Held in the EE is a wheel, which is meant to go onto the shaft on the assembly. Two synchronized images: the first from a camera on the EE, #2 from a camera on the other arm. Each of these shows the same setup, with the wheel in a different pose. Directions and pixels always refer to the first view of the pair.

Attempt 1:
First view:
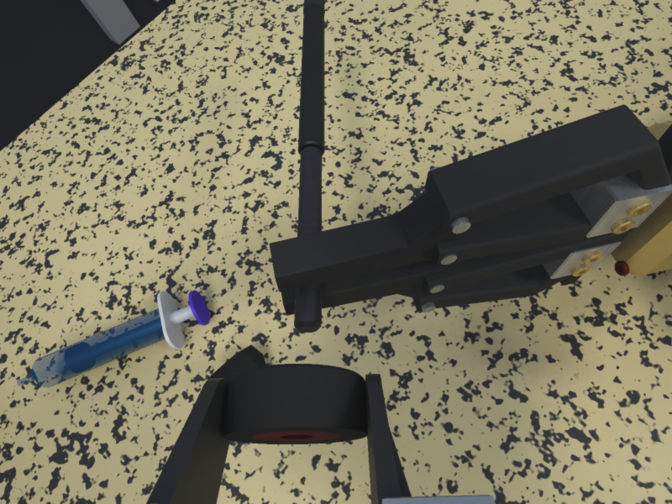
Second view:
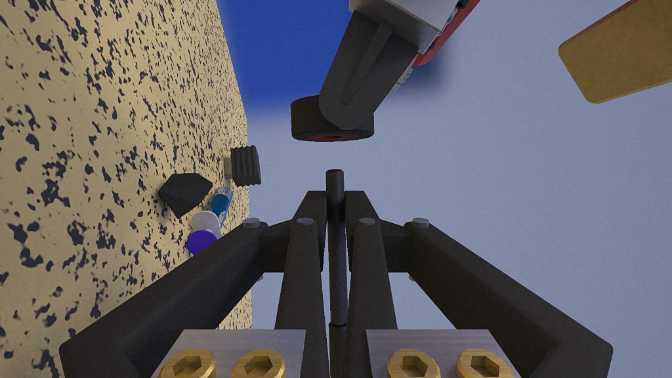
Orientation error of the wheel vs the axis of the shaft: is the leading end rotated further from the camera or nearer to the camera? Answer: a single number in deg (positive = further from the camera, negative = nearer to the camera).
0.0

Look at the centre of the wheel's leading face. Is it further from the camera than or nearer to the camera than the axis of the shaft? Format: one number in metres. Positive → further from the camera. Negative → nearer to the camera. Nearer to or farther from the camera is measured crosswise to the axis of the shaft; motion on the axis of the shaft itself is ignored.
0.0004
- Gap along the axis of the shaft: 0.0132 m

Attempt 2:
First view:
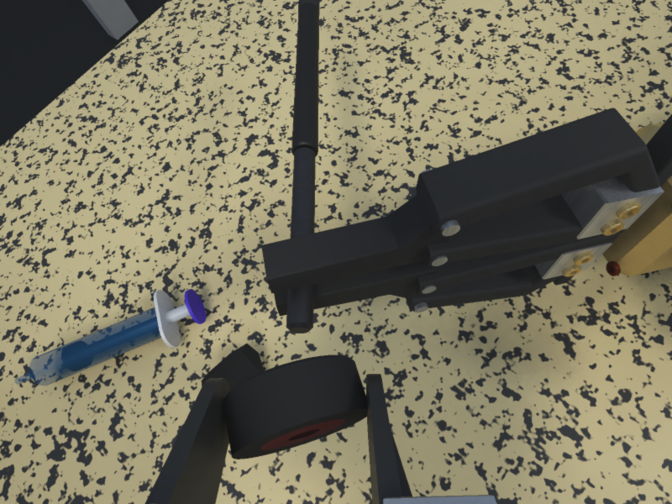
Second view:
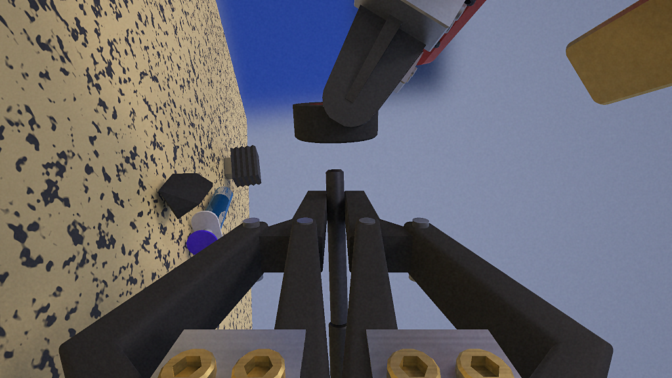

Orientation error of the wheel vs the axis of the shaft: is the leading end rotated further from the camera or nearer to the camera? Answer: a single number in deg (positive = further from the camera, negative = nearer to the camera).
2.3

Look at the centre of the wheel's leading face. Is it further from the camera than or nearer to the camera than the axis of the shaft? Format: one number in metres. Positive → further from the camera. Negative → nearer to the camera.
-0.0009
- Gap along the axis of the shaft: 0.0135 m

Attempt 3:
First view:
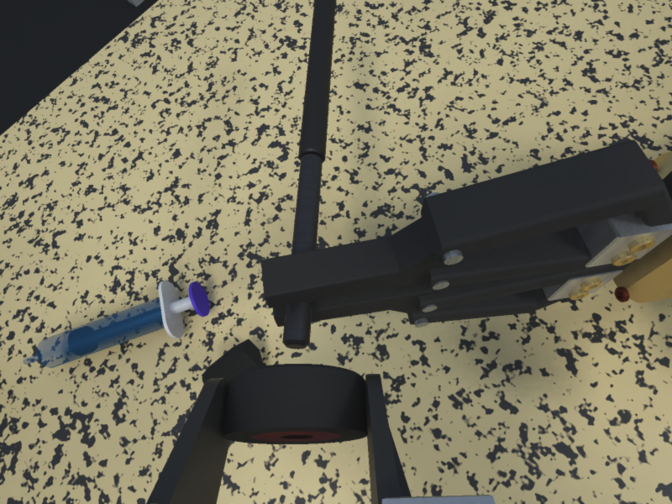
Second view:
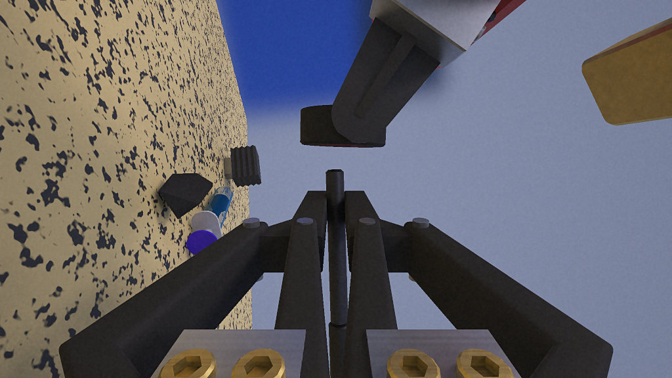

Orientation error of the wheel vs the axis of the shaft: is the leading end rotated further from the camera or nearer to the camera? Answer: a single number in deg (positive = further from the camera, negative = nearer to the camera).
3.9

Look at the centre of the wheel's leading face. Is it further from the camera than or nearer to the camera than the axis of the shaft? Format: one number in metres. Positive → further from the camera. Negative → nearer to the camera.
-0.0037
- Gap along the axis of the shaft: 0.0093 m

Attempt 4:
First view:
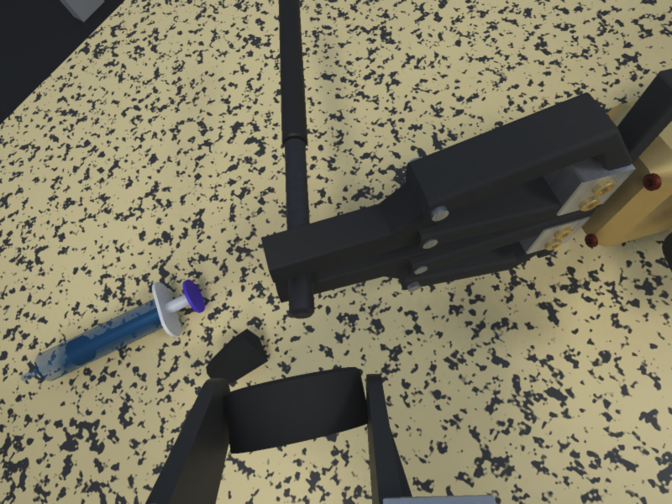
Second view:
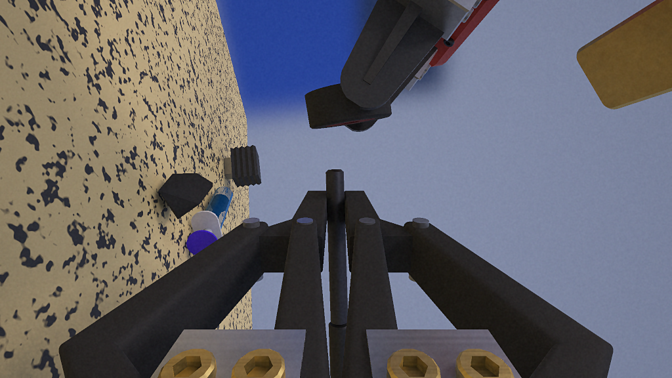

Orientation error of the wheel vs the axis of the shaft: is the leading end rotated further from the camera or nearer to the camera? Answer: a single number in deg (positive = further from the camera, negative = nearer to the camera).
-6.4

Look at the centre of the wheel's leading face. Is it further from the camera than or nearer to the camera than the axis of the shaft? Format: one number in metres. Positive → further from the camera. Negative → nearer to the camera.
-0.0069
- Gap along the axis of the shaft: 0.0189 m

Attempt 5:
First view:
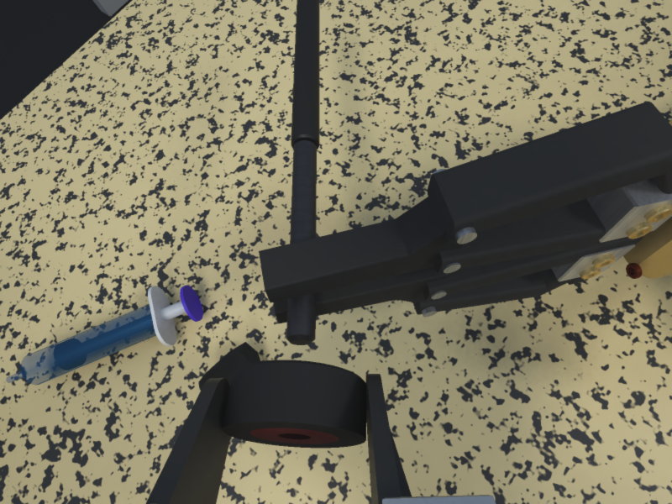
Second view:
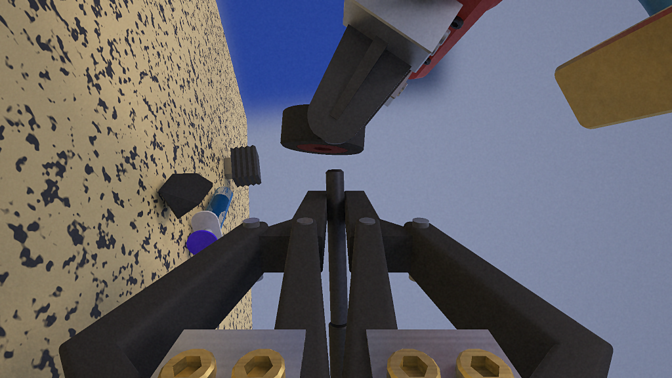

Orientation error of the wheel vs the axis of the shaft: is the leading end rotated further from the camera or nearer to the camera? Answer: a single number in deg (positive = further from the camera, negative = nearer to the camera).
5.6

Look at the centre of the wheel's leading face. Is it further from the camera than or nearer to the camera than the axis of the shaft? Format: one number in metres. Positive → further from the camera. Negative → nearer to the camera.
0.0048
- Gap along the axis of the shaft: 0.0084 m

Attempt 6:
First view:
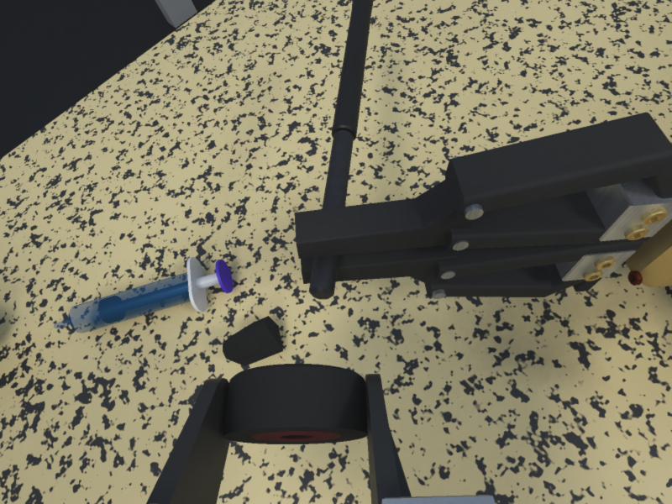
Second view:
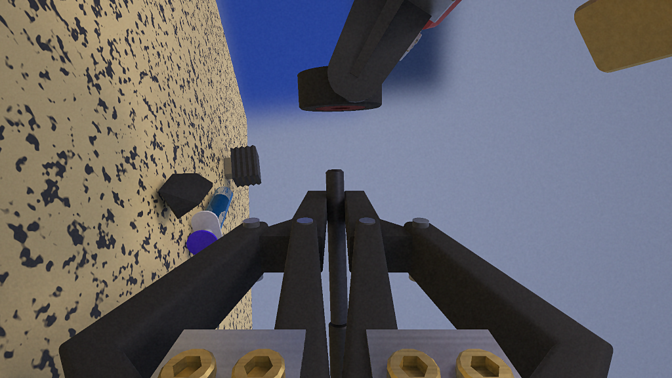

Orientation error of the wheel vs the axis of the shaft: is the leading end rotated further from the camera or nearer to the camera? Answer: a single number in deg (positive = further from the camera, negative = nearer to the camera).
0.9

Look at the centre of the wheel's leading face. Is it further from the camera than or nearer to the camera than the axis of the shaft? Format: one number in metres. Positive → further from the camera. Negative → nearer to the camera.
-0.0029
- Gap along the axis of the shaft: 0.0249 m
